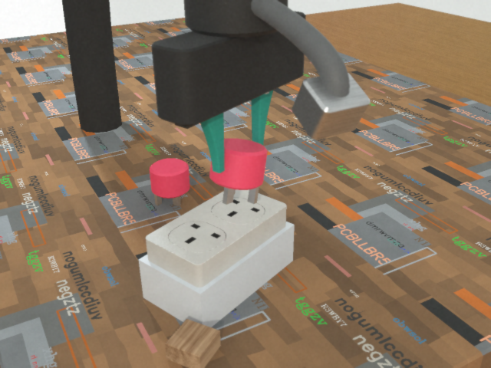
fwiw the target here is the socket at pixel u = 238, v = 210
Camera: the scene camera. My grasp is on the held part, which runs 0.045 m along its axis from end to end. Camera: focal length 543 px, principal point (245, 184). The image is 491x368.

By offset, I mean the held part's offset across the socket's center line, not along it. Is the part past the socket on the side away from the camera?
No

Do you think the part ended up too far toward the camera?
Yes

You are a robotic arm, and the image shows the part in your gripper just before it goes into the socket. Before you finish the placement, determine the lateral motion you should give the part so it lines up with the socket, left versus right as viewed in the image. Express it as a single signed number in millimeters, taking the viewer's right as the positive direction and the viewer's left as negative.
+3.5 mm

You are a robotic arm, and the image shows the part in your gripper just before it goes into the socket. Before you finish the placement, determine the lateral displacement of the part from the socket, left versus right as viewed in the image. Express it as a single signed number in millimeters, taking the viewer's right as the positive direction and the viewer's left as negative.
-3.5 mm

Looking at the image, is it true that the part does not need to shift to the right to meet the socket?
No

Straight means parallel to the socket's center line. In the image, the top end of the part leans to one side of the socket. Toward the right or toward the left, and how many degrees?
Toward the right, 8°

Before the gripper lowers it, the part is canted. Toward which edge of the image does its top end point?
Right

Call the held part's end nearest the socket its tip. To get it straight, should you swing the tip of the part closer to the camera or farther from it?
farther
